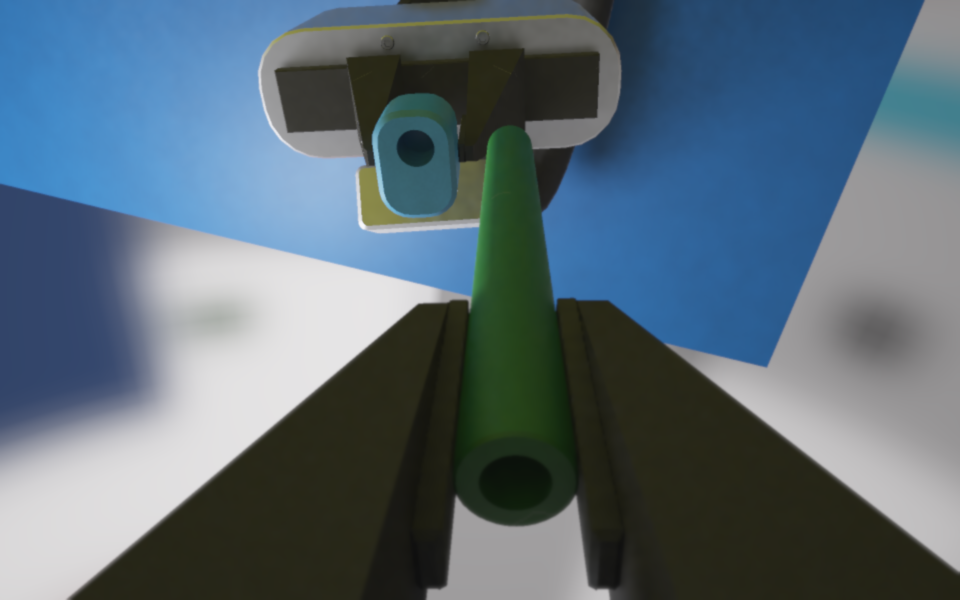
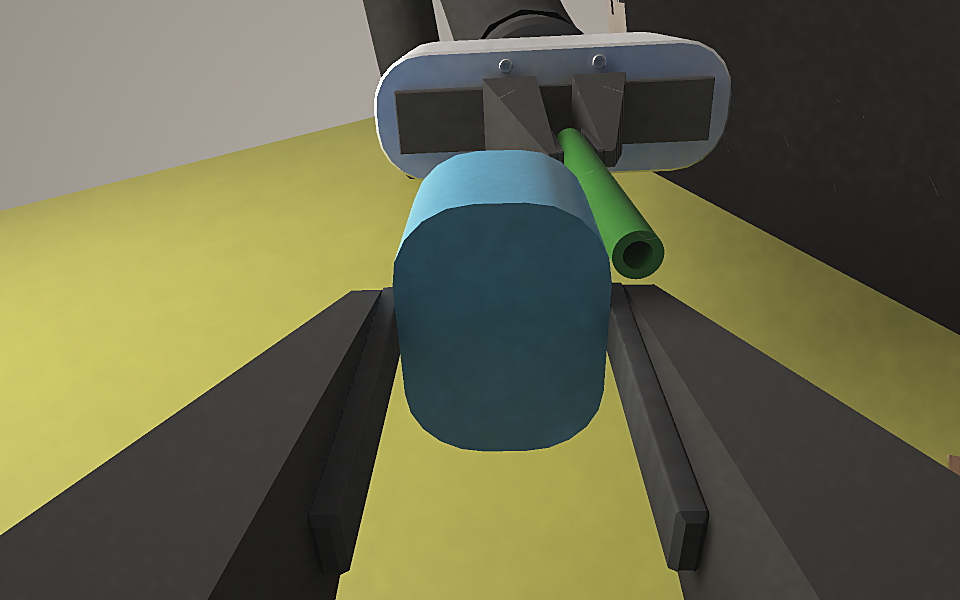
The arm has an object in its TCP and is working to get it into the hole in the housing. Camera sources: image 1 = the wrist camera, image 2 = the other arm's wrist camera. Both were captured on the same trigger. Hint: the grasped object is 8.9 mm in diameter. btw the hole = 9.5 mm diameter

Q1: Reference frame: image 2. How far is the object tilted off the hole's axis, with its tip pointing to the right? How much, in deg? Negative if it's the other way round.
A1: 2

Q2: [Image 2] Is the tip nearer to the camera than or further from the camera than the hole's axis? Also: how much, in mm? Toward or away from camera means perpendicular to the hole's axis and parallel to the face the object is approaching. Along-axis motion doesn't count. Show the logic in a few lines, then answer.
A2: Tip at (638, 255), hole at (506, 296)
Gap along the axis ≈ 28.5 mm
Pushed straight in, it lands at (681, 347)
Its miss has a component of 92.9 px further from the camera
Scale that way ≈ 6.59 px/mm
Offset = 92.9 / 6.59 = 14.1 mm
Answer: further, 14.1 mm

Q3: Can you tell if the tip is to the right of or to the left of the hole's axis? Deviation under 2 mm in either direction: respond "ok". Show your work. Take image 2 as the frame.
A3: Tip at (638, 255), hole at (506, 296)
Gap along the axis ≈ 28.5 mm
Pushed straight in, it lands at (681, 347)
Its miss has a component of 155.4 px to the right
Scale that way ≈ 7.87 px/mm
Offset = 155.4 / 7.87 = 19.7 mm
Answer: right

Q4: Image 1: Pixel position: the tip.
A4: (509, 147)

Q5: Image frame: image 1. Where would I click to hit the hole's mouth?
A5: (415, 148)

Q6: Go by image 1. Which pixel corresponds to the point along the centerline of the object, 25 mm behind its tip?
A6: (510, 186)

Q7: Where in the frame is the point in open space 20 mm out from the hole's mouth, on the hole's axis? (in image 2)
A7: (504, 234)

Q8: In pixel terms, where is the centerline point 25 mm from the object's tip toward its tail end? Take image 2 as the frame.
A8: (610, 210)

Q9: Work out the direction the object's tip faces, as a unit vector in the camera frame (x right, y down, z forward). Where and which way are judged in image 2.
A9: [0.00, 0.43, -0.91]

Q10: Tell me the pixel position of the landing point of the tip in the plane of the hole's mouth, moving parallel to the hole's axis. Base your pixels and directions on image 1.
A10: (506, 111)

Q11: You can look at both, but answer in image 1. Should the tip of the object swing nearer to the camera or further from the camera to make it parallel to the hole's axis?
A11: nearer
